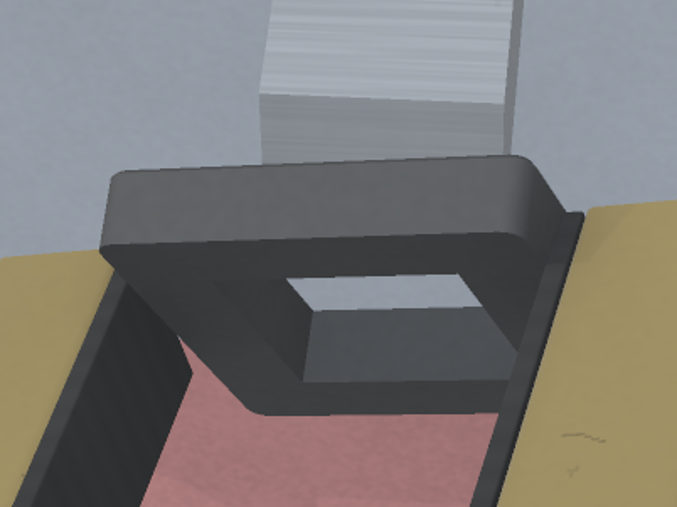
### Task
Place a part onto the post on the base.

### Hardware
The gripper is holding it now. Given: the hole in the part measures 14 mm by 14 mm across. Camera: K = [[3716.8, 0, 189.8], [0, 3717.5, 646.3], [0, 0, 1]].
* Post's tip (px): (382, 186)
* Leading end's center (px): (387, 255)
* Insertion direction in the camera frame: [0.11, -0.78, 0.61]
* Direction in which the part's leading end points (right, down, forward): [0.14, -0.94, 0.29]
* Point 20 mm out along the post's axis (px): (351, 455)
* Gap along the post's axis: 5.6 mm
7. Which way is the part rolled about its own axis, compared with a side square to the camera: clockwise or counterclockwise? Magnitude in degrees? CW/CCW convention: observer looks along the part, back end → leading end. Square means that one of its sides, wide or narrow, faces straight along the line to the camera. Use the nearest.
Counterclockwise, 23 degrees
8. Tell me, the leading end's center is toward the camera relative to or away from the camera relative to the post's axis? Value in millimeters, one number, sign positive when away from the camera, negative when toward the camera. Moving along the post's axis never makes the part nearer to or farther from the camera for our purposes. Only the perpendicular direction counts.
-0.3
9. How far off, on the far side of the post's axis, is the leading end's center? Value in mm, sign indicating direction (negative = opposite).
-0.3
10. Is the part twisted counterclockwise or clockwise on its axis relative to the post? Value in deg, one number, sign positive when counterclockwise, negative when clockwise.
17
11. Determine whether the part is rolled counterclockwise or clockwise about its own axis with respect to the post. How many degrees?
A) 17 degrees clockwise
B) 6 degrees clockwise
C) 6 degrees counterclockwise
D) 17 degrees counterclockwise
D
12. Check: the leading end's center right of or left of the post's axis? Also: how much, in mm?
Right, 0.7 mm
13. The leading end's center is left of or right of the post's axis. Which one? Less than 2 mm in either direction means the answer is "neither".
neither
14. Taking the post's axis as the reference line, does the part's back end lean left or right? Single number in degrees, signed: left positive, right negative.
1
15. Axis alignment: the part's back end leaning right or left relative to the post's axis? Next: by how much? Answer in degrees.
Left, 1 degree
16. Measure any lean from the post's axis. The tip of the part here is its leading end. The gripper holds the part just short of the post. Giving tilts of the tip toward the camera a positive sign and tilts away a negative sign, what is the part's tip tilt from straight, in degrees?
+21°
